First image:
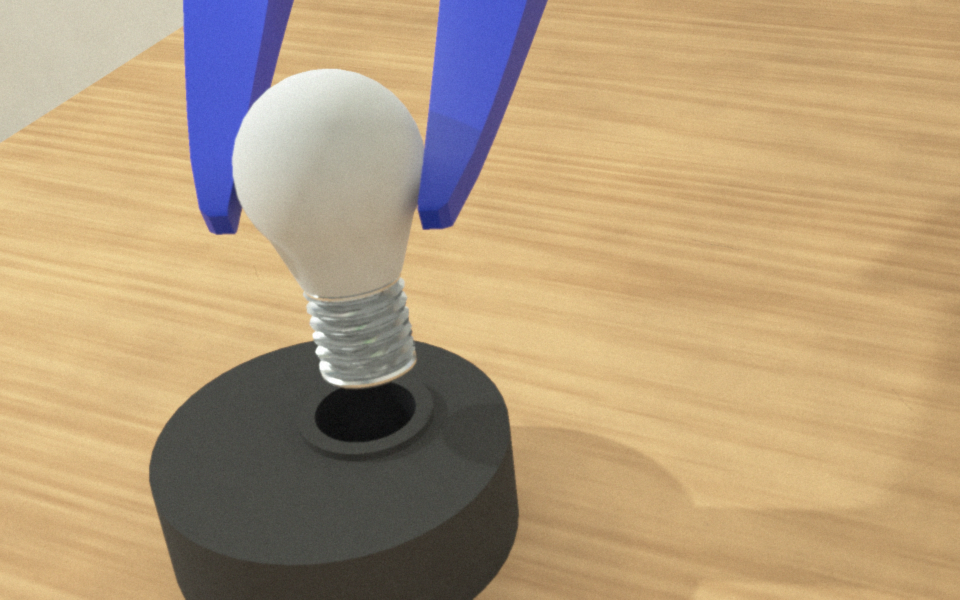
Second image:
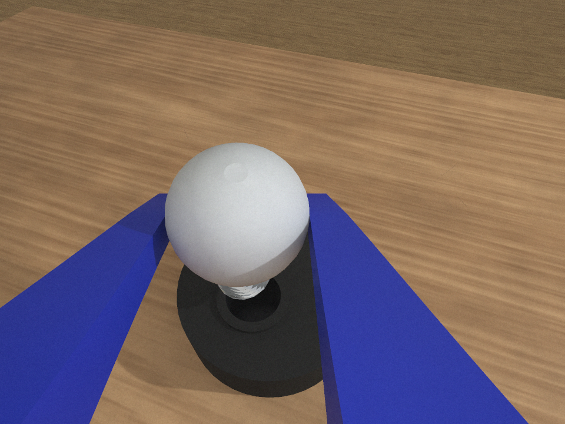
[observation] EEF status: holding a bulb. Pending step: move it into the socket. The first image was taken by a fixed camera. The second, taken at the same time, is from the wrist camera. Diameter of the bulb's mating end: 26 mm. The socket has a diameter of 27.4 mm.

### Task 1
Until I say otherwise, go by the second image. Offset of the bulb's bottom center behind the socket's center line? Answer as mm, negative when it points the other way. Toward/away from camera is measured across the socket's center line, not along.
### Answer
+3.8
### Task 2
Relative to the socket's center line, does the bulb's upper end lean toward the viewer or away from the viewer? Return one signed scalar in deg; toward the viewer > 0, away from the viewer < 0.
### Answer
+10
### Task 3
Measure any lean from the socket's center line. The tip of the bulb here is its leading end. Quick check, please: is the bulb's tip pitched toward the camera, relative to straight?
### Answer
No
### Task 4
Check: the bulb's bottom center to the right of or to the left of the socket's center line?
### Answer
left
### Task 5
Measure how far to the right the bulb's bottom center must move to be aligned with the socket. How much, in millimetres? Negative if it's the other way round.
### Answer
+3.4
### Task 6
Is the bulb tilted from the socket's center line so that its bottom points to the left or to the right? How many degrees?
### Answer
left, 2°
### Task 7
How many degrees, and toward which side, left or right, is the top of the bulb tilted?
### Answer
2 degrees, right
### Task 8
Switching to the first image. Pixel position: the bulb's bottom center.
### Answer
(369, 367)
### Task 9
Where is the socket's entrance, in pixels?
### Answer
(365, 410)
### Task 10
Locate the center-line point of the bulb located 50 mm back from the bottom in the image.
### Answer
(334, 186)
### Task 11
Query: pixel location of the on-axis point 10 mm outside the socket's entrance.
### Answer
(360, 380)
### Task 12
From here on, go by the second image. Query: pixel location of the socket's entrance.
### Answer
(253, 295)
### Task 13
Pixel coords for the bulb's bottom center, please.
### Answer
(242, 273)
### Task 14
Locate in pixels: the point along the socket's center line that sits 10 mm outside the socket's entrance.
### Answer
(252, 285)
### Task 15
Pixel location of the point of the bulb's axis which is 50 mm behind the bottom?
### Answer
(239, 222)
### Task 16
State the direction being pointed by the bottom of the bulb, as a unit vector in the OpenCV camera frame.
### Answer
[-0.07, 0.50, 0.86]
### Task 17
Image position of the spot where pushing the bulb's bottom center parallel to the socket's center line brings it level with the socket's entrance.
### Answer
(245, 289)
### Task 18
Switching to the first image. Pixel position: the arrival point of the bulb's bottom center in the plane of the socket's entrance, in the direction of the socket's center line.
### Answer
(378, 417)
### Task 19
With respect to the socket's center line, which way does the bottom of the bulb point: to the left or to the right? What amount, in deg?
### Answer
right, 2°
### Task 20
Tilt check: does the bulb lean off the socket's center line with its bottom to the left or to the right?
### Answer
right
